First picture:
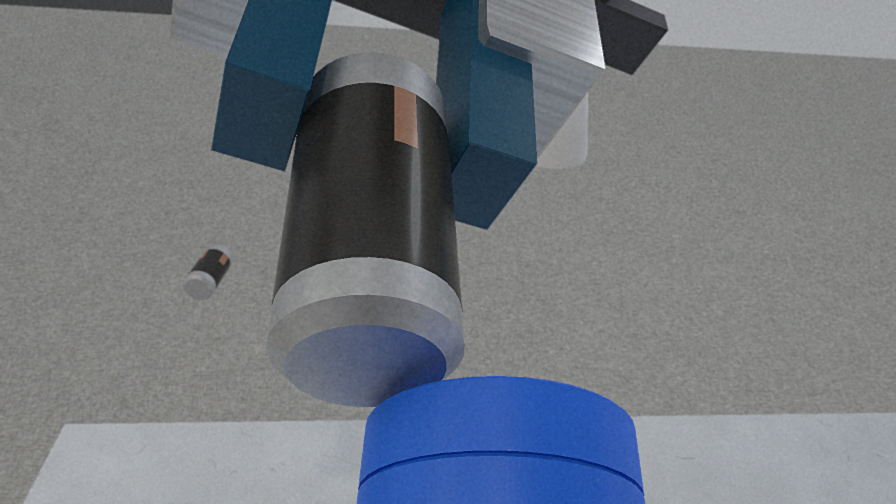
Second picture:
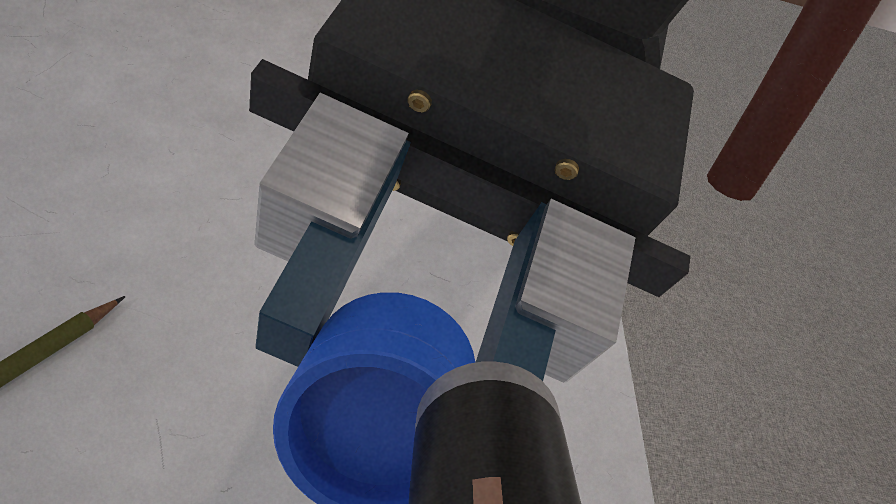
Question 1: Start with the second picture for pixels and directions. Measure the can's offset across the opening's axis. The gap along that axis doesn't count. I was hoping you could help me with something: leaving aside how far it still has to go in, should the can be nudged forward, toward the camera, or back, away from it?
back
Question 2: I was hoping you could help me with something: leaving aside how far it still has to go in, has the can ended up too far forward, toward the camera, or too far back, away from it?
forward
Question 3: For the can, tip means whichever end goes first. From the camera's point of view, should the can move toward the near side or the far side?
Toward the far side.
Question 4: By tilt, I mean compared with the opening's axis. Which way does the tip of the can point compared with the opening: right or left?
Left
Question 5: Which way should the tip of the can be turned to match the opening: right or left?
Right
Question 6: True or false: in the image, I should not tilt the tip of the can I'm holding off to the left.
True
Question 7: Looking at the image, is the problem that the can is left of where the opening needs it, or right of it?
It's right of it.
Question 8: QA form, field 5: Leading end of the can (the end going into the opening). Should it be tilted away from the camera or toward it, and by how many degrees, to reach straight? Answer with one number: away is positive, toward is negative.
5°
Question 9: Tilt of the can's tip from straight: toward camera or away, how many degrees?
Toward, 5°
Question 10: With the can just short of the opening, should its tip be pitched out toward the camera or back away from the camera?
Back away from the camera
